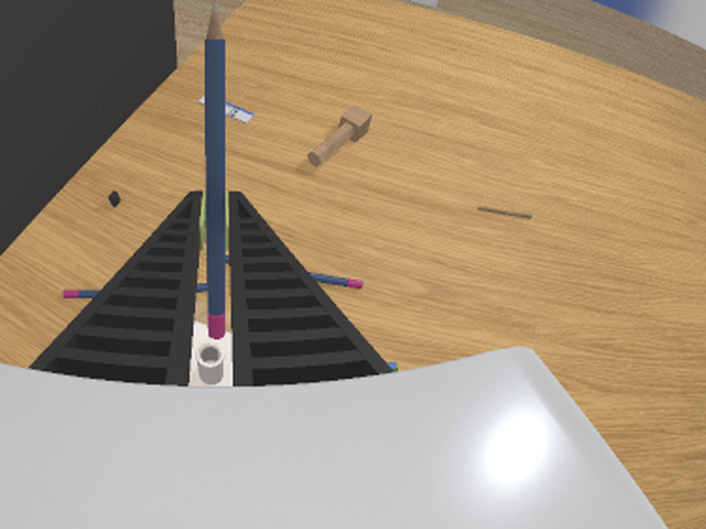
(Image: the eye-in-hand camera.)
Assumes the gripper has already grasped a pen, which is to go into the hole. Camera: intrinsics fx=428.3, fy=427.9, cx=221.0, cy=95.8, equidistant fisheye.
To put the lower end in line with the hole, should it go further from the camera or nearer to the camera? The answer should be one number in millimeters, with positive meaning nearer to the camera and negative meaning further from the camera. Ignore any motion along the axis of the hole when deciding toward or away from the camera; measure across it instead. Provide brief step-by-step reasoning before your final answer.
Lower end at [216, 335], hole at [209, 354]
Gap along the axis ≈ 5.7 mm
Pushed straight in, it lands at [216, 339]
Its miss has a component of 14.4 px further from the camera
Scale that way ≈ 1.92 px/mm
Offset = 14.4 / 1.92 = 7.5 mm
Final answer: 7.5

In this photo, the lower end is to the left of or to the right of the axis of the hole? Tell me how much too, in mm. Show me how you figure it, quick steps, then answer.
Lower end at [216, 335], hole at [209, 354]
Gap along the axis ≈ 5.7 mm
Pushed straight in, it lands at [216, 339]
Its miss has a component of 7.4 px to the right
Scale that way ≈ 2.16 px/mm
Offset = 7.4 / 2.16 = 3.4 mm
Final answer: Right, 3.4 mm

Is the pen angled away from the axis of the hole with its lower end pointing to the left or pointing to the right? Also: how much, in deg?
Left, 1°

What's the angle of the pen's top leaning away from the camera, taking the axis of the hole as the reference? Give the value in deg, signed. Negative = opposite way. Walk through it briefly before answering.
If it were straight, the pen would be seen about 21° from end-on
It's seen about 51° from end-on
Its top leans 51 - 21 = 30° further from the camera, so its lower end points nearer to the camera
Final answer: 30
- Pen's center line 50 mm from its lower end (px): [215, 242]
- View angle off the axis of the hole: 19°
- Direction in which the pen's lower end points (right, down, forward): [0.00, 0.99, 0.12]
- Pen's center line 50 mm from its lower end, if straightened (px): [215, 287]
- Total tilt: 29°
